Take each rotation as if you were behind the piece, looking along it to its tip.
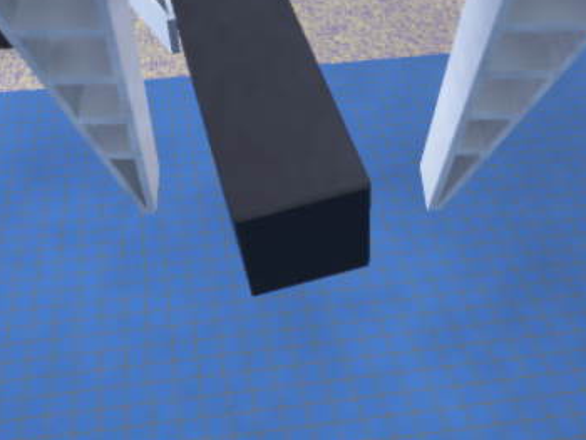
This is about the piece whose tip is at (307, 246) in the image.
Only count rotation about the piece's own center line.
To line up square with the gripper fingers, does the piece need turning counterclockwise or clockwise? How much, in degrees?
Counterclockwise, 5 degrees
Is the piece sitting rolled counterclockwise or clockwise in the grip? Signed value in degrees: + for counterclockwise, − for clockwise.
-5
